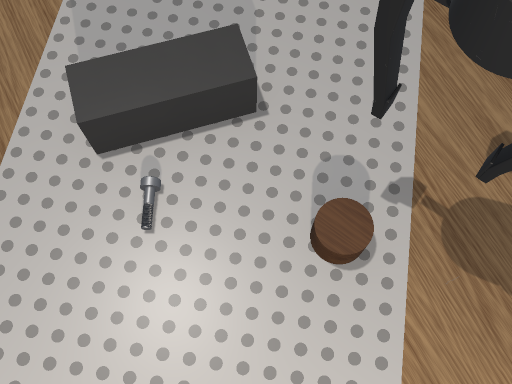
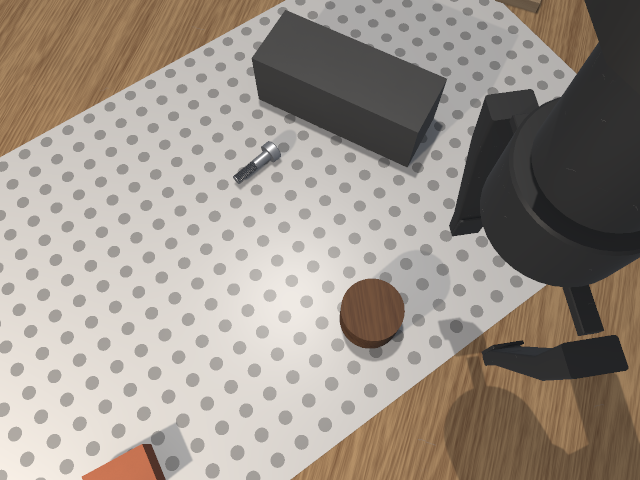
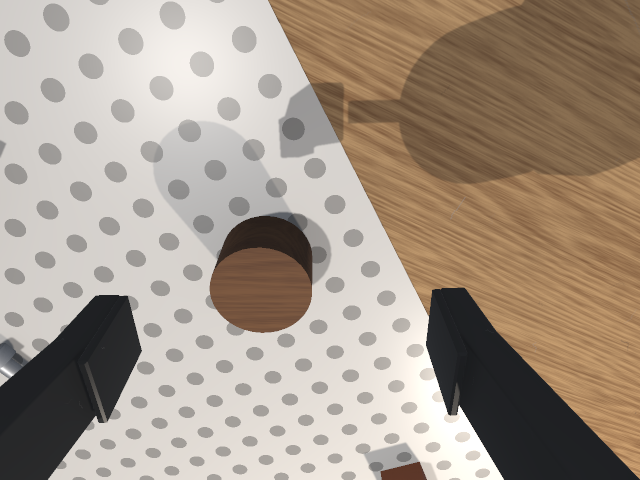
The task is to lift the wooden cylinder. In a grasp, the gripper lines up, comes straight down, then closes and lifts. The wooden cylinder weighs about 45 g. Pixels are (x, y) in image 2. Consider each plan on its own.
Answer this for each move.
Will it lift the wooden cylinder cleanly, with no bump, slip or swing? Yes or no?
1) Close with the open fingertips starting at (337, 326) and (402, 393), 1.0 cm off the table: No
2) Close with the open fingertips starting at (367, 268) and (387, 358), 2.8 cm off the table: Yes
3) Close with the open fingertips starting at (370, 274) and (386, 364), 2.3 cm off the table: Yes
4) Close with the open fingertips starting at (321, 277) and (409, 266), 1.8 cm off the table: No
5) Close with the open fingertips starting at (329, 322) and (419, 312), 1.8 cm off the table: Yes
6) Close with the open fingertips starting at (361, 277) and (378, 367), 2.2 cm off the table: Yes
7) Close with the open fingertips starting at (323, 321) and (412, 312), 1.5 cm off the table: Yes
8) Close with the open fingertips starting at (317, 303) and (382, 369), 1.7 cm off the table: No
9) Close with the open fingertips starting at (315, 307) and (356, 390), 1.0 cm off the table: No
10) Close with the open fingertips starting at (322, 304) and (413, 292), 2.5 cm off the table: Yes
